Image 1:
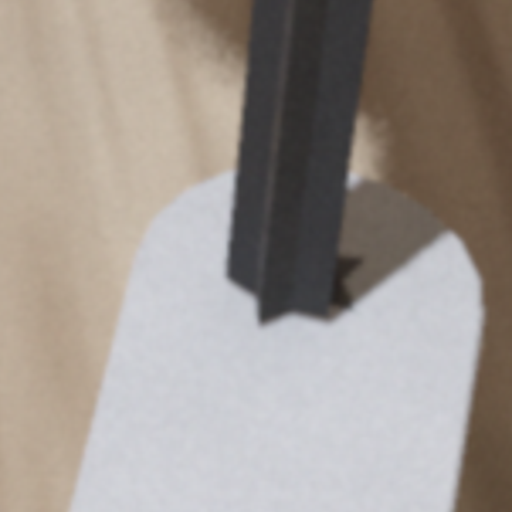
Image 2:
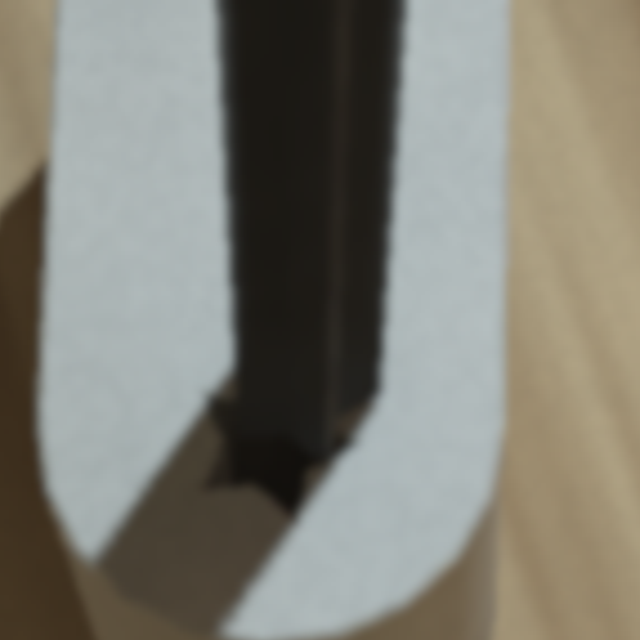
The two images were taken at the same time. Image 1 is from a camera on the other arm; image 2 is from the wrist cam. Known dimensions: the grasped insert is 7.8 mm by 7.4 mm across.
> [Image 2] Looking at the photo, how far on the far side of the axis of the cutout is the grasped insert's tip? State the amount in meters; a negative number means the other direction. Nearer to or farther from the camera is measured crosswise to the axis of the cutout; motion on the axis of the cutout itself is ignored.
0.002
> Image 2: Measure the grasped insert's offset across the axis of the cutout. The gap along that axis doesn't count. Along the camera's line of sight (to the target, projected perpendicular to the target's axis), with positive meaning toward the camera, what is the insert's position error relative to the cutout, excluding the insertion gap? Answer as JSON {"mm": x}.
{"mm": -2}
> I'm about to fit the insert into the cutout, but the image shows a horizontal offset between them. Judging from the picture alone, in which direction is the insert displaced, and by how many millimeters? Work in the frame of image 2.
Right, 2 mm.
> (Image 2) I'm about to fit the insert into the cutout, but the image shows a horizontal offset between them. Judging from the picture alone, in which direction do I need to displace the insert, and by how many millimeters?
Left, 2 mm.
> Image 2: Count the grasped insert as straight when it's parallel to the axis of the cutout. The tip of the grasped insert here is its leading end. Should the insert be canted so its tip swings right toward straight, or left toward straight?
Right
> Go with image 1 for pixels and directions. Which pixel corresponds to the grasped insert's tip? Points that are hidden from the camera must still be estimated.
[283, 290]
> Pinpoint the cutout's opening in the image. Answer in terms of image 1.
[309, 273]
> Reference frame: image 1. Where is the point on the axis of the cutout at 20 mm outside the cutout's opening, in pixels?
[351, 62]
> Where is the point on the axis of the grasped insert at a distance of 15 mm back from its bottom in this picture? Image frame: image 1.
[302, 133]
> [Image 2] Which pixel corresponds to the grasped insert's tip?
[301, 398]
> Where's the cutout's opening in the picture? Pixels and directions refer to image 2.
[271, 442]
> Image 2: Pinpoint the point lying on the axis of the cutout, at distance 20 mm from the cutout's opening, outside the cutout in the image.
[248, 283]
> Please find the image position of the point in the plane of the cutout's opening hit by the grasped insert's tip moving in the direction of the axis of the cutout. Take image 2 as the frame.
[301, 400]
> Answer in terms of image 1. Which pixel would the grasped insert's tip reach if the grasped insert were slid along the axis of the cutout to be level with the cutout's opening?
[282, 293]
